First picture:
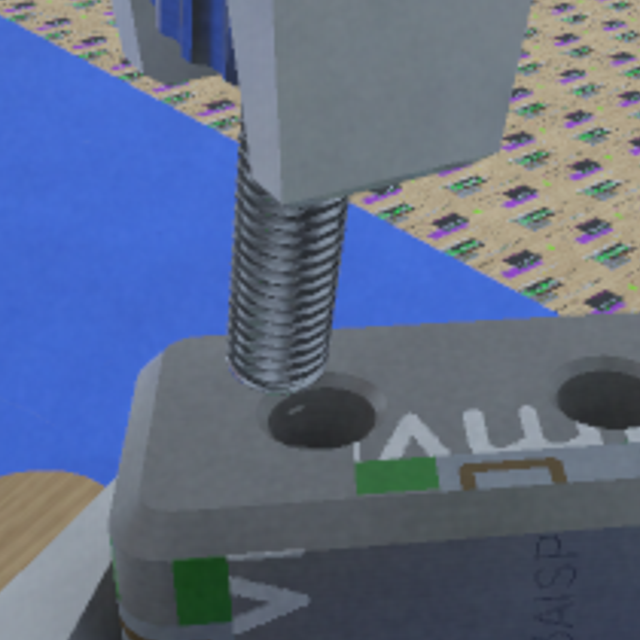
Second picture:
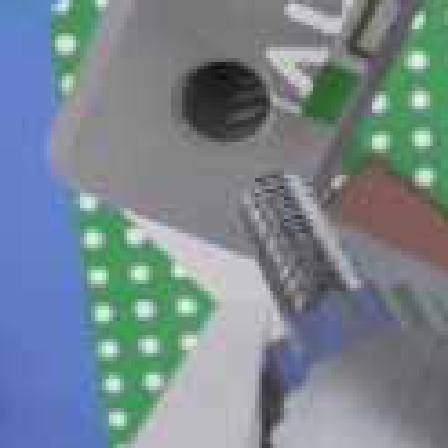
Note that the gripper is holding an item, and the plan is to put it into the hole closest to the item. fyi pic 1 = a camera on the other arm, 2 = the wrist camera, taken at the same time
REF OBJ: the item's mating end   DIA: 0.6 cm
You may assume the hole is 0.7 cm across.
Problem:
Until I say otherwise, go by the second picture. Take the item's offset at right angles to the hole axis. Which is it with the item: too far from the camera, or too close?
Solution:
Too far from the camera, 3.8 mm.
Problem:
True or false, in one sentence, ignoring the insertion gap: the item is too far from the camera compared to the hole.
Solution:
True, it is too far from the camera.
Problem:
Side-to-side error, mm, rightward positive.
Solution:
5.2 mm
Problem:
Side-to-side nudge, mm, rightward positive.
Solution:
-5.2 mm
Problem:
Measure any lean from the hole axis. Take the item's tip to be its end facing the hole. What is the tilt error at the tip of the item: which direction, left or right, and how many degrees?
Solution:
Left, 16°
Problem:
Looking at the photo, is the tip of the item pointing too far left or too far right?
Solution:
It's pointing too far left.
